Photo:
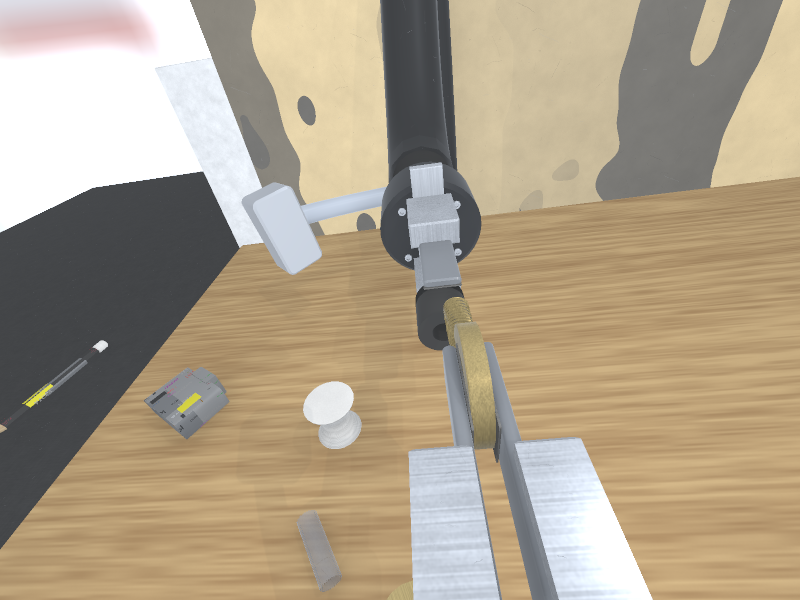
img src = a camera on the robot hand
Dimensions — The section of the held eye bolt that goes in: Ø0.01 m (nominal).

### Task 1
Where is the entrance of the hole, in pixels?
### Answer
x=444, y=332
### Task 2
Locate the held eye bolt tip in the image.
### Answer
x=455, y=306
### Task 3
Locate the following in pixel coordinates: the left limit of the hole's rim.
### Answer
x=432, y=334
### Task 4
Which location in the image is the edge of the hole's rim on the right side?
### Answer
x=457, y=330
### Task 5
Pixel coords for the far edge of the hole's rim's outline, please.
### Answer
x=446, y=340
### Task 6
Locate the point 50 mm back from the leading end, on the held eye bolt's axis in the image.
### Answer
x=480, y=423
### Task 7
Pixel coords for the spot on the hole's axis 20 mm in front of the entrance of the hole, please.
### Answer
x=450, y=367
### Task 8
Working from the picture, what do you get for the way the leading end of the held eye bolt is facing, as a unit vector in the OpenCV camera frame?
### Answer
[-0.01, -0.63, 0.78]
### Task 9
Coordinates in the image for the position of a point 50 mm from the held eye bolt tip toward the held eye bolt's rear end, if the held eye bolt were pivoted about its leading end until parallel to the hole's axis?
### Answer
x=480, y=423
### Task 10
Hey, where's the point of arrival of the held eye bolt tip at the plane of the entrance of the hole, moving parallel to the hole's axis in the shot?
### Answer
x=452, y=292
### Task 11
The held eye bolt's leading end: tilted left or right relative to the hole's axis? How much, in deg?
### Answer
Right, 0.1°
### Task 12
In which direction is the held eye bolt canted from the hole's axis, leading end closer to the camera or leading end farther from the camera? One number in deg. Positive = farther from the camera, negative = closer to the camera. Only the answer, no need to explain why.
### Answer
0.1
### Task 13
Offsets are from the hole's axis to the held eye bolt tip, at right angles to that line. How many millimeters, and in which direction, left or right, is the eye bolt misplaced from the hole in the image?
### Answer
6 mm, right
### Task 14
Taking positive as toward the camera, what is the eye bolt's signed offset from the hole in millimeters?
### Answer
+22 mm
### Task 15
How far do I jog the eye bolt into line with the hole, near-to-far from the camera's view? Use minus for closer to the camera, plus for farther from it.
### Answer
+22 mm
